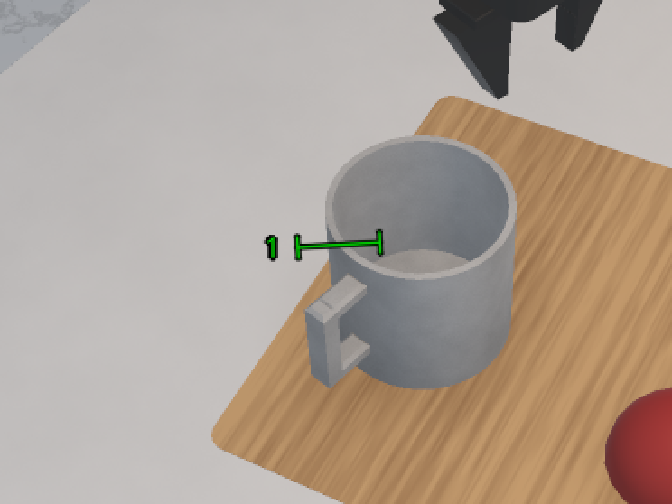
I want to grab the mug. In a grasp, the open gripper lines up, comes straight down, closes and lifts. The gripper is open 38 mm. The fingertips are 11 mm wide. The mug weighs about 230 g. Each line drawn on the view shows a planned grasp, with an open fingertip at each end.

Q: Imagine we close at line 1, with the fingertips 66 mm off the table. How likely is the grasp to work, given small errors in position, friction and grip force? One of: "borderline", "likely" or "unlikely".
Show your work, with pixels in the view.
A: Open fingertips: [297, 247] and [379, 242]
Way in: clear.
The fingers overlap it by 18 mm from their tips.
Width at the pads: 4 mm
Once gripped, the pads press on it head-on.
Weight: about 230 g
Center of mass: [413, 279], 37 mm horizontally from the middle of where it's gripped
The pads can hold that.
Answer: likely
